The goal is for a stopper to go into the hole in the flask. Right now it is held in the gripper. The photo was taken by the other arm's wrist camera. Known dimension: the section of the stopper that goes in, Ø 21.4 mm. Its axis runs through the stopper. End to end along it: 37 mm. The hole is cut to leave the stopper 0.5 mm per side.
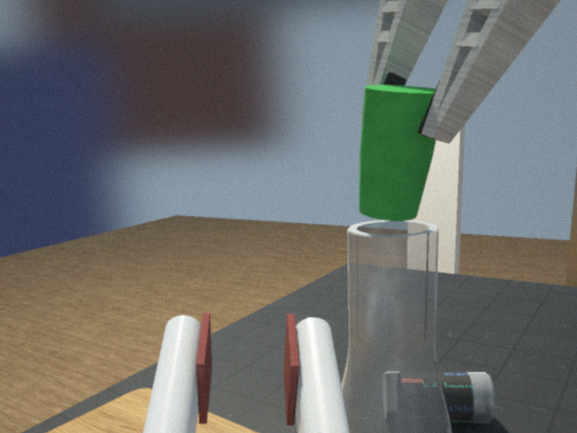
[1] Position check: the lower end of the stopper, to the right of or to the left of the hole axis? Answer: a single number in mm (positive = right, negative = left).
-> -1

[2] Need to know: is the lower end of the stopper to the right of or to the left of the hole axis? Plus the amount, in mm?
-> 1 mm left

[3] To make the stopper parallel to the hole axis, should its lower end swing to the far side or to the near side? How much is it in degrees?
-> 7° to the near side

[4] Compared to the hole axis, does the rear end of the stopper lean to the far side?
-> No

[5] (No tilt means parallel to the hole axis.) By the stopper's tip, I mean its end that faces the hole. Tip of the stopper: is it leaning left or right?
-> Left.

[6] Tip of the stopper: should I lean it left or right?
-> Right.
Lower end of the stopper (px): [387, 212]
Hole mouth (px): [392, 227]
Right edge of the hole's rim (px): [429, 227]
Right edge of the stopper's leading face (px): [417, 215]
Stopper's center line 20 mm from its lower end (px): [396, 147]
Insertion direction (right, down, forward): [0.06, 0.96, 0.27]
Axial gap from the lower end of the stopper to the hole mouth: 5 mm
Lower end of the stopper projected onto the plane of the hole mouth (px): [387, 228]
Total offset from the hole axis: 2 mm
